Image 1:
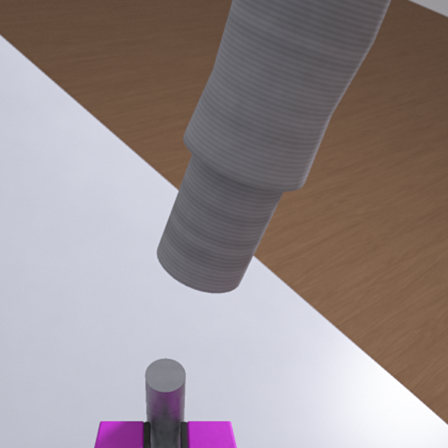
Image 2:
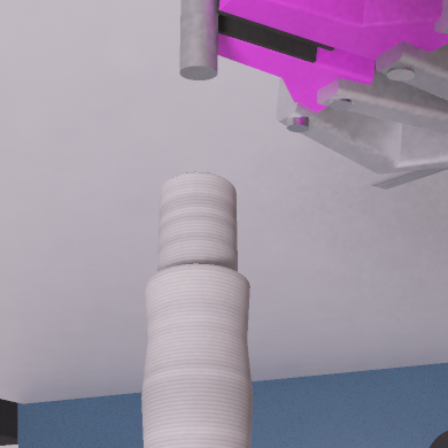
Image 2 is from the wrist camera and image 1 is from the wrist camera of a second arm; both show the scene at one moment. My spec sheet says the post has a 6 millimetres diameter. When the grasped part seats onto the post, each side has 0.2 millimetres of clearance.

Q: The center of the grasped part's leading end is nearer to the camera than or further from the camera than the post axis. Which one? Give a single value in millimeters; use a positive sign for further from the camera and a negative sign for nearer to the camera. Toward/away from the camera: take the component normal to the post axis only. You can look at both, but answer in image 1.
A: 1.9
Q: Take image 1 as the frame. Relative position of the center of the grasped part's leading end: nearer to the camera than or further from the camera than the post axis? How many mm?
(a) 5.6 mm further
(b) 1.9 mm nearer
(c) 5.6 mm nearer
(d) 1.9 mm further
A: d
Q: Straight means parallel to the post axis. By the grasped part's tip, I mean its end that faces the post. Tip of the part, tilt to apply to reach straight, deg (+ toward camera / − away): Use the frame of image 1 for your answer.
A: -8°
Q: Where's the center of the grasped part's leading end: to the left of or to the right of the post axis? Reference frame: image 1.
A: right
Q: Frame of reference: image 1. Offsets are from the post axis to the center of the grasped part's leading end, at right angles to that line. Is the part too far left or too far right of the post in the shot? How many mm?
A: Right, 4.2 mm
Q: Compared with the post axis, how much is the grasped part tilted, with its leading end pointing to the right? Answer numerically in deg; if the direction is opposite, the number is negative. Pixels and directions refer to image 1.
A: -17
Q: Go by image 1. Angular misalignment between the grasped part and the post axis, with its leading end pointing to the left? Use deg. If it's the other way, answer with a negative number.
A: 17
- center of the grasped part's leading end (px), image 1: (198, 265)
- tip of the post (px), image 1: (165, 374)
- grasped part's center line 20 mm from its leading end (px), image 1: (258, 124)
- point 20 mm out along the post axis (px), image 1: (165, 275)
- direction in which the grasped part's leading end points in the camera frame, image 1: [-0.31, 0.82, 0.48]
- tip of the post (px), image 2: (198, 73)
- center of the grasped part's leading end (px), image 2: (197, 192)
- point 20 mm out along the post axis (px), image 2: (196, 199)
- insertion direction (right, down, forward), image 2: [0.02, -1.00, 0.07]
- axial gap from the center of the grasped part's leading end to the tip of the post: 20.1 mm
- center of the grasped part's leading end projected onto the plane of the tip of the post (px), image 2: (200, 61)
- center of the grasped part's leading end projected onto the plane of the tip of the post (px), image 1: (193, 365)
